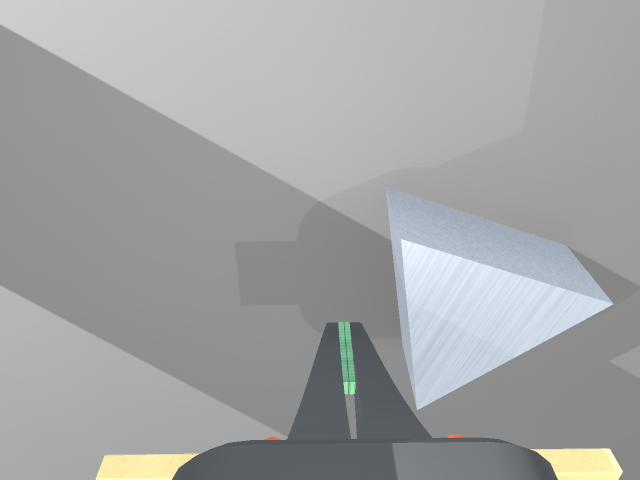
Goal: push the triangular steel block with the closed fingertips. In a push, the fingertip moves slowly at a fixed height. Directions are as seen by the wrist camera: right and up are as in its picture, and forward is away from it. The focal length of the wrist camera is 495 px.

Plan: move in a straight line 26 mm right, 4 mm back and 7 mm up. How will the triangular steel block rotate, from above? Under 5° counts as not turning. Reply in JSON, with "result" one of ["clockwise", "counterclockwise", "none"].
{"result": "none"}

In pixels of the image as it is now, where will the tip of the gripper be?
(431, 305)

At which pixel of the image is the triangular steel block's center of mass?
(462, 292)
